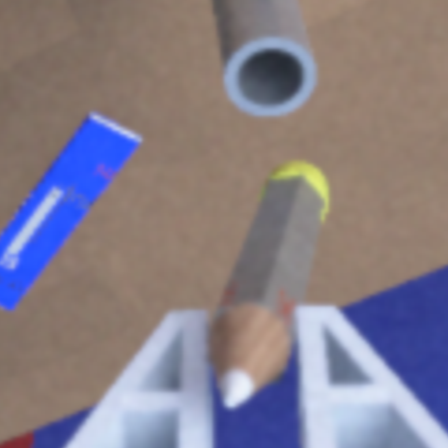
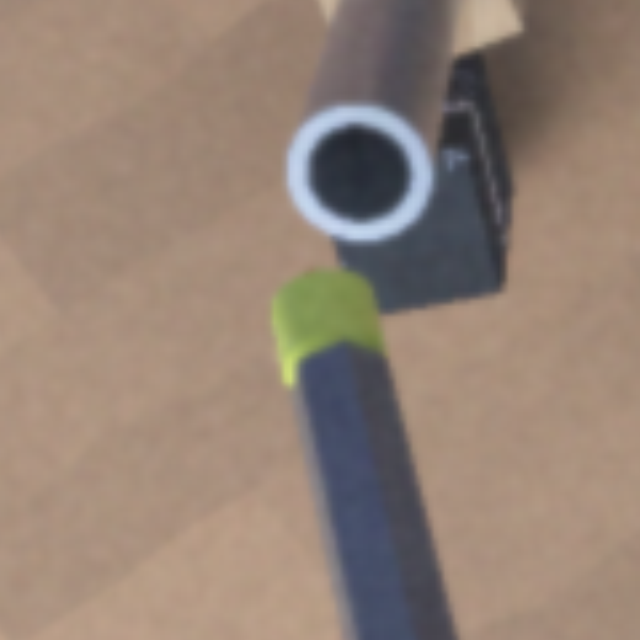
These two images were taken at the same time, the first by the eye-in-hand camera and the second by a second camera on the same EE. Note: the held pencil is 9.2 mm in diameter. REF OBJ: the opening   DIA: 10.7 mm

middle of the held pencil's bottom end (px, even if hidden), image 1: x=296, y=192
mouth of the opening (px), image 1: x=270, y=77
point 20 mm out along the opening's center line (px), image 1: x=285, y=150
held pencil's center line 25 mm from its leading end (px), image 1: x=284, y=231
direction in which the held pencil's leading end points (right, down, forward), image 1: [0.11, -0.09, 0.99]
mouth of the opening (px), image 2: x=358, y=173
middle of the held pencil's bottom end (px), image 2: x=320, y=296
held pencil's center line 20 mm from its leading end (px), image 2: x=361, y=472
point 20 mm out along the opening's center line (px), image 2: x=338, y=258
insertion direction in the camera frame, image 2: [0.07, -0.50, 0.86]
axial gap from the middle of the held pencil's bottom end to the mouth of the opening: 29.4 mm
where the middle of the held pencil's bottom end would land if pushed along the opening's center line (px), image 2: x=353, y=167
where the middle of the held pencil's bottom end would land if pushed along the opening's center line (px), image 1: x=273, y=81
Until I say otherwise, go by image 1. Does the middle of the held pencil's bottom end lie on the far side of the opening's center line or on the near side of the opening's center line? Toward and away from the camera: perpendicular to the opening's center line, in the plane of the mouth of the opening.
far side
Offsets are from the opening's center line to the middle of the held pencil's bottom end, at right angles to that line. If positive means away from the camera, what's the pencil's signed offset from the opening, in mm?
+0.8 mm
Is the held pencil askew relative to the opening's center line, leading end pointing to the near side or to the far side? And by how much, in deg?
far side, 26°
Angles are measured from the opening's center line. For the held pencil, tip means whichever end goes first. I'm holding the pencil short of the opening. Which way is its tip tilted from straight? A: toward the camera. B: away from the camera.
B
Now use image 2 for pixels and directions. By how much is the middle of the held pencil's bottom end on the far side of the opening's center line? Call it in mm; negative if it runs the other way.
-0.5
